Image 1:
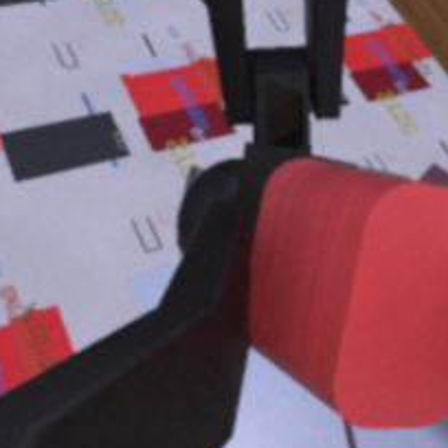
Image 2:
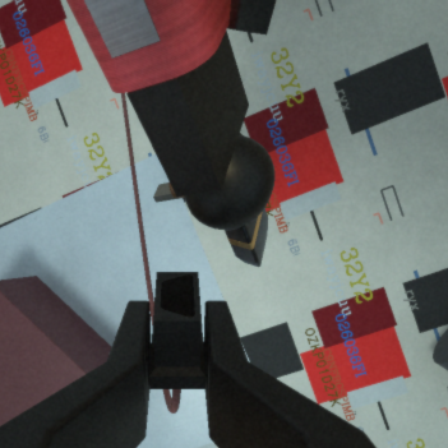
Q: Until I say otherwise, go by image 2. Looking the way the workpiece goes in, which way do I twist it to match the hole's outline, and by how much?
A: Counterclockwise, 19°
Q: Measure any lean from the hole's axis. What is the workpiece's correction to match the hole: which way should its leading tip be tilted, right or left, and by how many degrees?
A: Left, 21 degrees
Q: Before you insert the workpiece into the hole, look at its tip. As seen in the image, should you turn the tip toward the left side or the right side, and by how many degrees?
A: The left side, 21 degrees
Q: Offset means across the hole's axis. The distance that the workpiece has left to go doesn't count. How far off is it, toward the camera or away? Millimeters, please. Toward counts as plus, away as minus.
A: -20.2 mm
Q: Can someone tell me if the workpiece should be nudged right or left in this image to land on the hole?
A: It should be nudged left.
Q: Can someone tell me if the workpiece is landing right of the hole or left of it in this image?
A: It's landing right of it.
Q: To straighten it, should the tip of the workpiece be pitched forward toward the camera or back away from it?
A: The tip should be pitched forward toward the camera.
